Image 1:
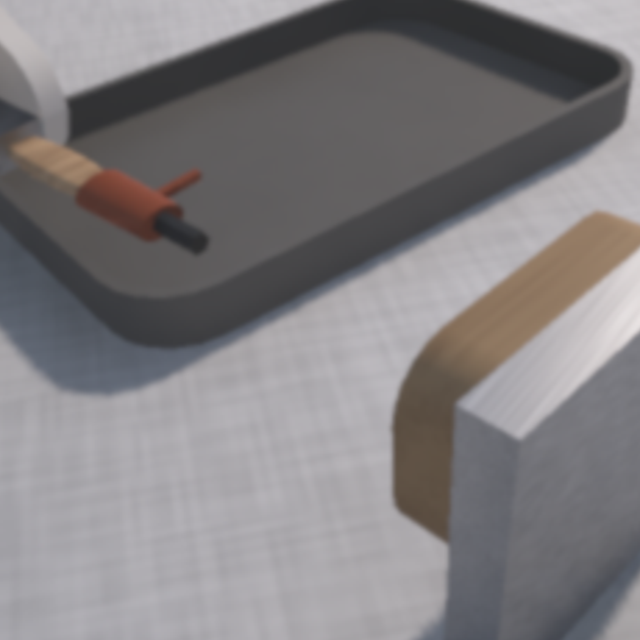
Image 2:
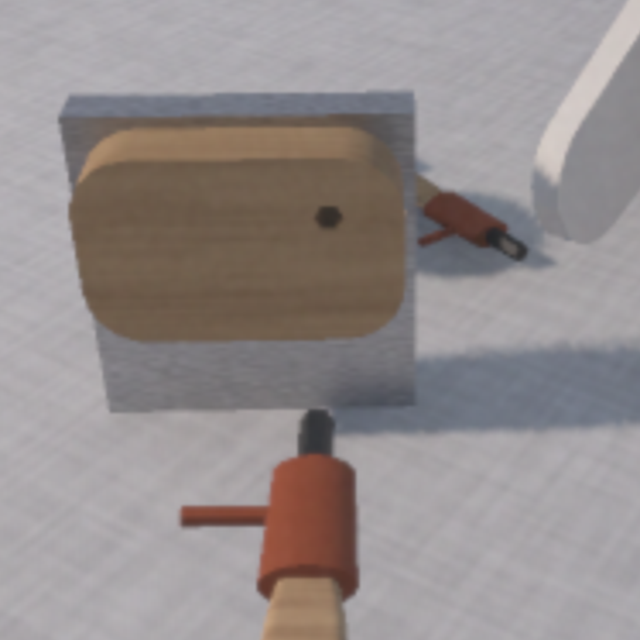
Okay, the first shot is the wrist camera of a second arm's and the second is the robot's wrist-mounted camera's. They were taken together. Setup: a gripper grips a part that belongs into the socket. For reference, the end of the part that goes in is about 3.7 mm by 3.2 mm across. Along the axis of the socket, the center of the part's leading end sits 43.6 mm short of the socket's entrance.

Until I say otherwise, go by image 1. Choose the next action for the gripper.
It's lined up and straight, so slide it straight in.
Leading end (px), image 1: (200, 244)
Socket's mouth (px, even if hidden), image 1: (449, 378)
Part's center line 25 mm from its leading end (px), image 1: (94, 186)
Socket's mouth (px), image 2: (328, 217)
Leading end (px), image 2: (317, 420)
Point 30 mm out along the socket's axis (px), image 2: (321, 345)
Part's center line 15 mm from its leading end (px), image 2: (311, 518)
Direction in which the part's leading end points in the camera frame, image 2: [-0.04, -0.56, 0.83]
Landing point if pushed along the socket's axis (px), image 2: (328, 218)
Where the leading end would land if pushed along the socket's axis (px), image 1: (449, 379)
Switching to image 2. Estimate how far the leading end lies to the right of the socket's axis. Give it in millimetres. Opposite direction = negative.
0.0
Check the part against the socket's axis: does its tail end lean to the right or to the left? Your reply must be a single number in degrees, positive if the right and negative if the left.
0
